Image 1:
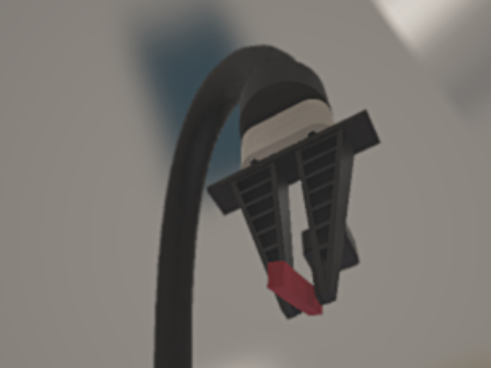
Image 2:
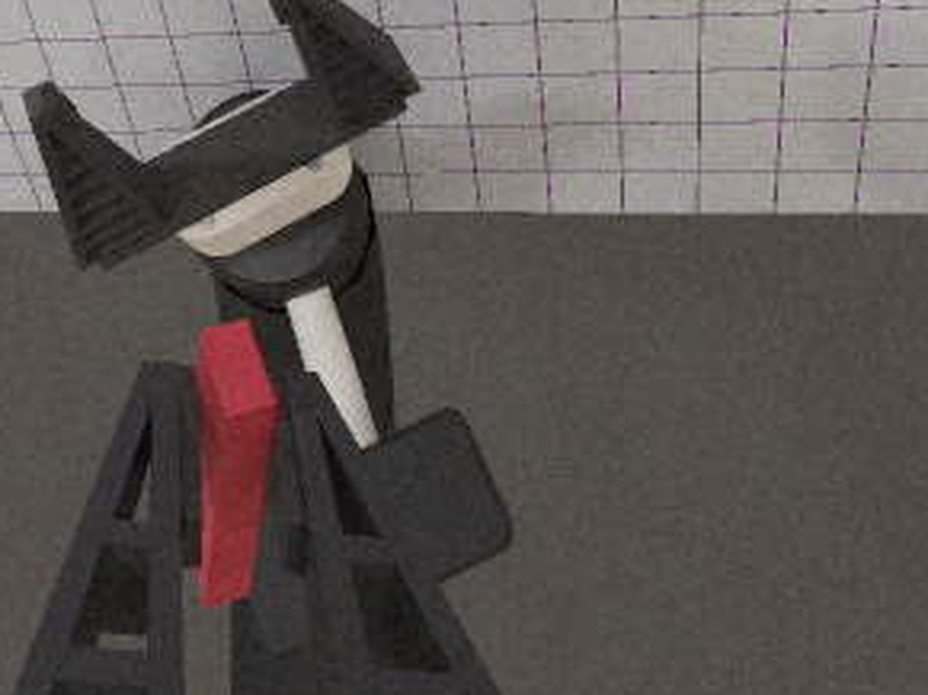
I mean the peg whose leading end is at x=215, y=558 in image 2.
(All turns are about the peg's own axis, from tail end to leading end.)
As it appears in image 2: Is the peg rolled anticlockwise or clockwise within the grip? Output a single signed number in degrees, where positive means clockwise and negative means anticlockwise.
-17

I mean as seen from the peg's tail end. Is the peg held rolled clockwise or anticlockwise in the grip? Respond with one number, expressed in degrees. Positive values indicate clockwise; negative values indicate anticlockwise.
-17

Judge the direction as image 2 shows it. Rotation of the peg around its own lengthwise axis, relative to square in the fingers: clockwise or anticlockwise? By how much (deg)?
17 degrees anticlockwise
